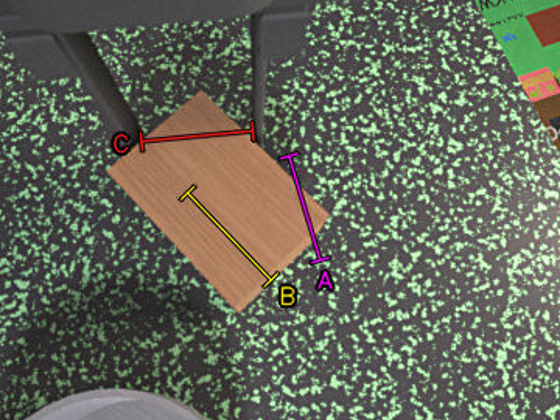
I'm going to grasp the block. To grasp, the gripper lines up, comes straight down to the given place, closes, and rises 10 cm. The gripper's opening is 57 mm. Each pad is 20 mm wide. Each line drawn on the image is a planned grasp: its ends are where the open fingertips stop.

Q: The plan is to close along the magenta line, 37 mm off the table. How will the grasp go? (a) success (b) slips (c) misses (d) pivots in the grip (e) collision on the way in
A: b
